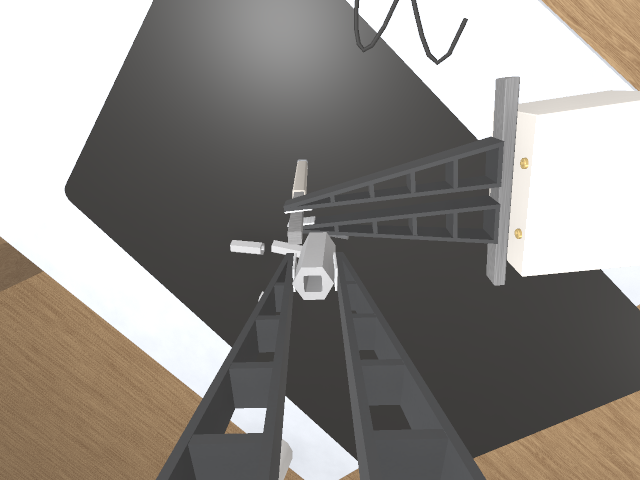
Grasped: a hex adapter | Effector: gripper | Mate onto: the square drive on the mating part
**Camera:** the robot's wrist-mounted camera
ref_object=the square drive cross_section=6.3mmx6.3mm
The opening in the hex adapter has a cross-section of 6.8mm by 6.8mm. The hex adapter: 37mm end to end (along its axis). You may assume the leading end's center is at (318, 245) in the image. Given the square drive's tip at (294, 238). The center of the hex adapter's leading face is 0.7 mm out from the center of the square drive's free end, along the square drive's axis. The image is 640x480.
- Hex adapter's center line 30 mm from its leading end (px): (314, 274)
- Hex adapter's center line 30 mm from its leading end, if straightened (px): (320, 277)
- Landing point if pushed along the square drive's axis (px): (318, 245)
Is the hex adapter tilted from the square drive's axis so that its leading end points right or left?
Right
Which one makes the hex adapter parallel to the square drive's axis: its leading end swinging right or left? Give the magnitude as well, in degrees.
Left, 5°
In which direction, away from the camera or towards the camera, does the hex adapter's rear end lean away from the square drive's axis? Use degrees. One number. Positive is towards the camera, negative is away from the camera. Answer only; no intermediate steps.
2
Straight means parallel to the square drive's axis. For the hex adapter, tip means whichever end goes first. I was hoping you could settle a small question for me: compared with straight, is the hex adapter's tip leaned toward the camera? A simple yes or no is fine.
No
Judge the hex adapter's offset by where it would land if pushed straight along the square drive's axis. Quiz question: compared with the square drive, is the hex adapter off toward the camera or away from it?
Away from it
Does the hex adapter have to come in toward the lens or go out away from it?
in
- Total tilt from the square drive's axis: 5°
